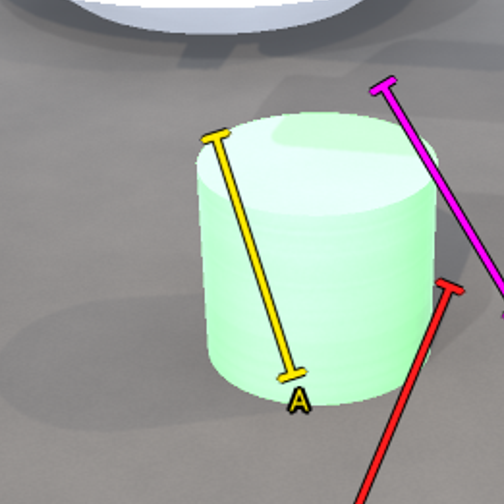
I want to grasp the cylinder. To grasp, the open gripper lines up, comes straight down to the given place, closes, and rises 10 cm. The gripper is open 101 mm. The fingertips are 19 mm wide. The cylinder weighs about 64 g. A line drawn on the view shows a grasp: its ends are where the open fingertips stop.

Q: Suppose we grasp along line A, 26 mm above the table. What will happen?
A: It's held firmly, and lifts cleanly.
